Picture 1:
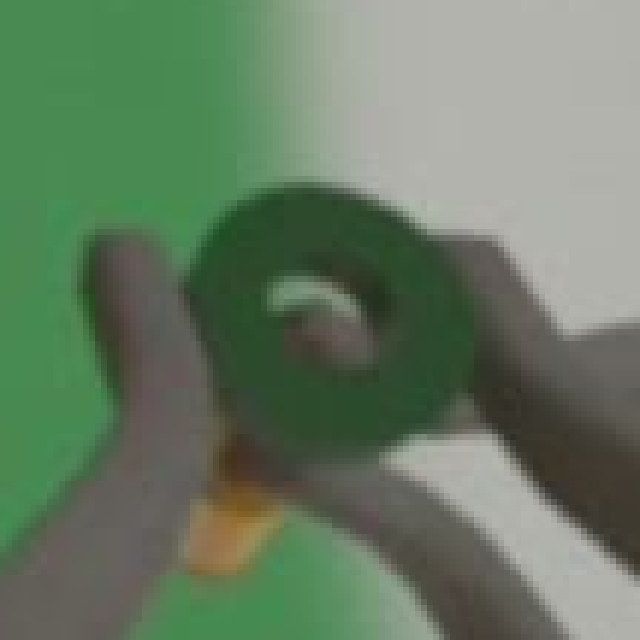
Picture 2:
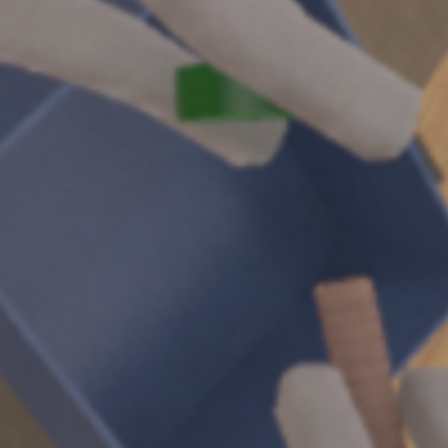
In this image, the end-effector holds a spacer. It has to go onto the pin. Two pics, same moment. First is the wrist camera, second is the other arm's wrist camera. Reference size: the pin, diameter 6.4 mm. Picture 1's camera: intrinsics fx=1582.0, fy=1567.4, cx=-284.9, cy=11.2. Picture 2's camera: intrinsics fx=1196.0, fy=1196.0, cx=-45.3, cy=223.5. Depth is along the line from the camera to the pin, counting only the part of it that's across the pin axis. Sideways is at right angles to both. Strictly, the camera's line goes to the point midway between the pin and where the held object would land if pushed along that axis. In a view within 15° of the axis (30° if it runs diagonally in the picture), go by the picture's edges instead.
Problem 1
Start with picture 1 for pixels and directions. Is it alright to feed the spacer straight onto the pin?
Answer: No. Swing the spacer's tail end 6.6° to the left and 9.4° toward the viewer, pivoting on its leading end. Move the spacer 4.2 mm away from the viewer. Then push it straight on.
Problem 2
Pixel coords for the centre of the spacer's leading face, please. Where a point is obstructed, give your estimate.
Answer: [308, 335]
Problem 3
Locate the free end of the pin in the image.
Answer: [301, 358]
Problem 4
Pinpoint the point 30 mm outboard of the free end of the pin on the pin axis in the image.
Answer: [349, 268]
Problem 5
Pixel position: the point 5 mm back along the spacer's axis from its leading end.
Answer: [327, 315]
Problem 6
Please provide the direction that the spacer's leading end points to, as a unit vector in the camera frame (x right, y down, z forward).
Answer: [0.01, 0.51, 0.86]
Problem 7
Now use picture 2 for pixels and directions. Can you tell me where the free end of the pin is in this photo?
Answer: [341, 281]
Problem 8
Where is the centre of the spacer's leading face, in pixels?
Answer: [269, 117]
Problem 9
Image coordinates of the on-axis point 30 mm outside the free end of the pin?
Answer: [289, 42]
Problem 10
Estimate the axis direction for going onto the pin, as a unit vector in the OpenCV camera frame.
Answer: [0.18, 0.98, -0.11]
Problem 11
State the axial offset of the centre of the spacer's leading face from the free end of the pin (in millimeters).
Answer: 21.5 mm
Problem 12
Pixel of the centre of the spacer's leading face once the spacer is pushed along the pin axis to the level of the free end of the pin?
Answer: [306, 288]
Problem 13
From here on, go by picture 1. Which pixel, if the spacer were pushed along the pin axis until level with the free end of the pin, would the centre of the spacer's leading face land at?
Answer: [278, 391]
